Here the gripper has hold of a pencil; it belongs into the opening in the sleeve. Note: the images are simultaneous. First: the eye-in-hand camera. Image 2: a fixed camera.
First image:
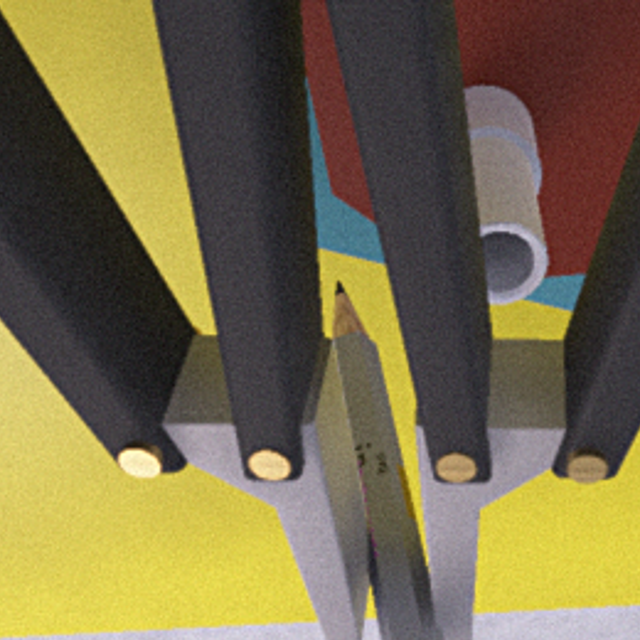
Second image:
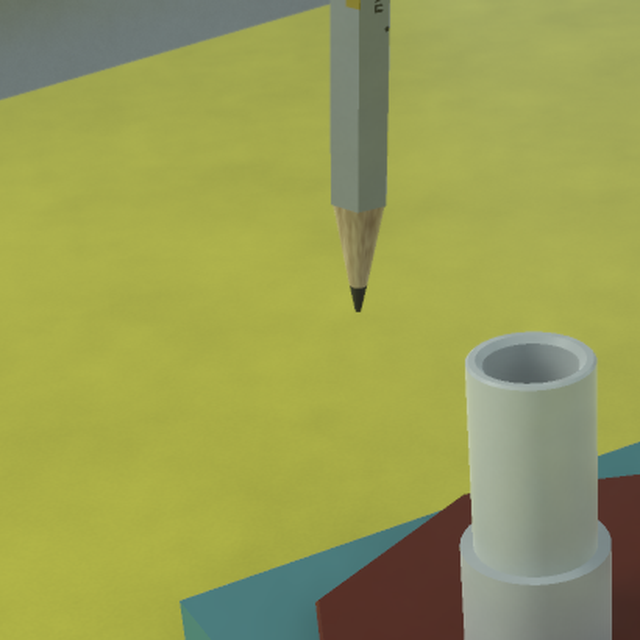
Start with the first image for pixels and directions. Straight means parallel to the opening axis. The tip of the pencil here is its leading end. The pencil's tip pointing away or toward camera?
toward

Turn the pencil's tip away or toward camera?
away

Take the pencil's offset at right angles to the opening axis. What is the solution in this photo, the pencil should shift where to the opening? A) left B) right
B

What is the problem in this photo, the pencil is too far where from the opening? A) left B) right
A

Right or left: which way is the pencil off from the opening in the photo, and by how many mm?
Left, 31.4 mm

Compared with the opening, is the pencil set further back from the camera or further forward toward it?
Further back

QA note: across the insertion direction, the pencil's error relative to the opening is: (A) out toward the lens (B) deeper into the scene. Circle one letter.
B

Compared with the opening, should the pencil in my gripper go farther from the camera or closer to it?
It should go closer to the camera.

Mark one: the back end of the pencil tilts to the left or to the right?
right

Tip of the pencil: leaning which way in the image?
Left

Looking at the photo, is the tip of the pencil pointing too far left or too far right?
It's pointing too far left.
